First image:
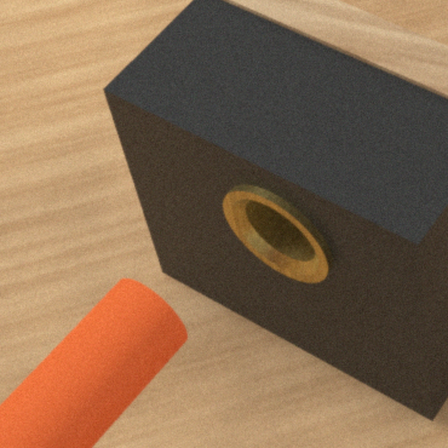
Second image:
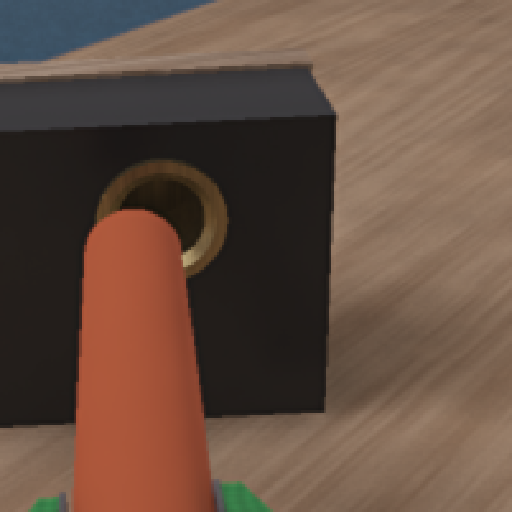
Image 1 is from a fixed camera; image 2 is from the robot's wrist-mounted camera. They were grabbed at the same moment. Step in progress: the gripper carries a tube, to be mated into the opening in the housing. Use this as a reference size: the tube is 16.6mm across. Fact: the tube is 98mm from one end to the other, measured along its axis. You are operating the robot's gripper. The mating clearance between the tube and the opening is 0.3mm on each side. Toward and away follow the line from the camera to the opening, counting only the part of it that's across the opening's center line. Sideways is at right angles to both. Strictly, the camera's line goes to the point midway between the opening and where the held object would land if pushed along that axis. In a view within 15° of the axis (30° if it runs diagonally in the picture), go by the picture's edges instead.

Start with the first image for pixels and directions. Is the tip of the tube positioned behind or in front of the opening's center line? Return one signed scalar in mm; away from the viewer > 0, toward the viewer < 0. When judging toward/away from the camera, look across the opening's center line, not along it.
-2.4

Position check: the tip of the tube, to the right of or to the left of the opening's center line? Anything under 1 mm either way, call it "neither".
Left

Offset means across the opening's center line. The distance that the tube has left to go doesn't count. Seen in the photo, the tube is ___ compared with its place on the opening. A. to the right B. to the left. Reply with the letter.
B

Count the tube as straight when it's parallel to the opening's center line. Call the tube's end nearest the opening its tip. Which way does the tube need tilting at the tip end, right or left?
Left

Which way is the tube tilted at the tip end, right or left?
Right
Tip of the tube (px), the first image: (152, 310)
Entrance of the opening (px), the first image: (274, 237)
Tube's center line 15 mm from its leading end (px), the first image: (96, 372)
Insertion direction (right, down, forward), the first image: [0.53, -0.62, 0.58]
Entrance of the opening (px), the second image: (161, 224)
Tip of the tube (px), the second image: (133, 254)
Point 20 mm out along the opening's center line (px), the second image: (169, 267)
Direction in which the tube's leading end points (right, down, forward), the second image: [0.02, -0.42, 0.91]
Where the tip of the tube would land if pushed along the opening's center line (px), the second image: (126, 195)
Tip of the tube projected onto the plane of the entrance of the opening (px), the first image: (243, 204)

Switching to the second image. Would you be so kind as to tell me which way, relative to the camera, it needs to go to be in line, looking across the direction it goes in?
Away from the camera

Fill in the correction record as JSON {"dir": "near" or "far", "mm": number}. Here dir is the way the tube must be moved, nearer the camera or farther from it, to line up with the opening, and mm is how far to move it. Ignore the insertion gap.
{"dir": "far", "mm": 7.0}
